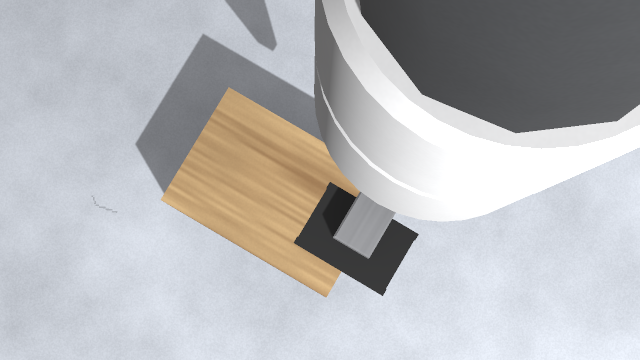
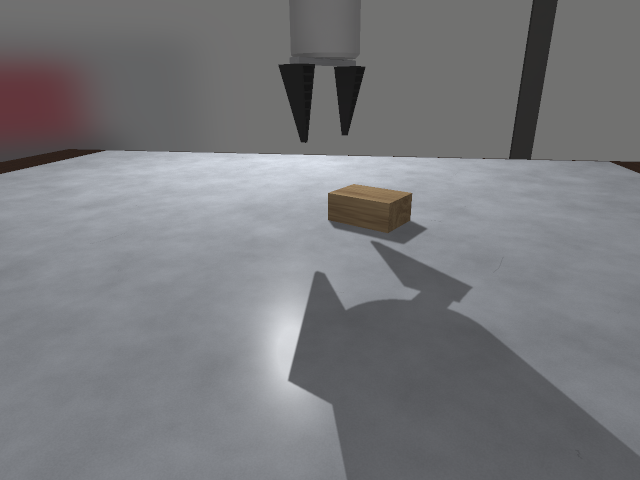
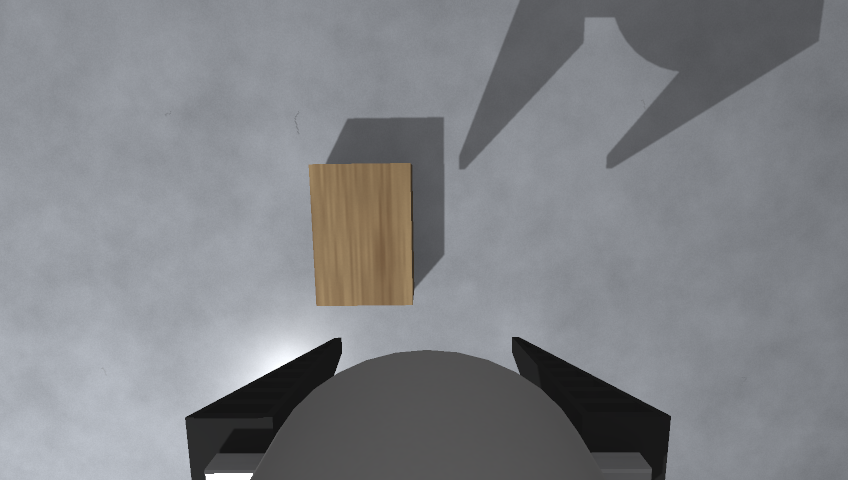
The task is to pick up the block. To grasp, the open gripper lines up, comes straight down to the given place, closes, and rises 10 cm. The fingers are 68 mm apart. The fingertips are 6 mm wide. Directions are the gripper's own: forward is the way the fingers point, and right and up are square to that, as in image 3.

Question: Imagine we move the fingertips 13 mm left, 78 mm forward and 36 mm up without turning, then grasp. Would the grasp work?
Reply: No

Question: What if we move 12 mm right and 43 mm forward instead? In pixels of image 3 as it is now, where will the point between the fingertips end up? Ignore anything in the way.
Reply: (450, 310)

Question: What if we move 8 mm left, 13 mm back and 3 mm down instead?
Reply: (404, 367)

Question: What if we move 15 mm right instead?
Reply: (464, 344)

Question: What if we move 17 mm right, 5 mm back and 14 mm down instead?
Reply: (471, 384)
